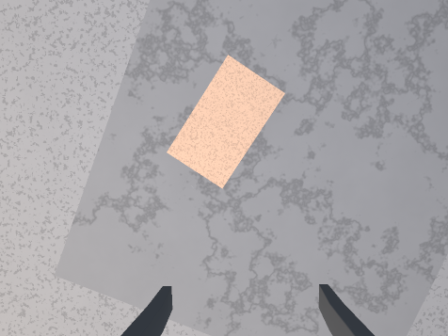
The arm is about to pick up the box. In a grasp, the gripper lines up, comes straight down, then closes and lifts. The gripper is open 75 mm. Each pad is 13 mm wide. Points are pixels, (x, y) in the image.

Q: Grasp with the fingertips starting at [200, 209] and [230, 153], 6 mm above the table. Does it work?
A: No
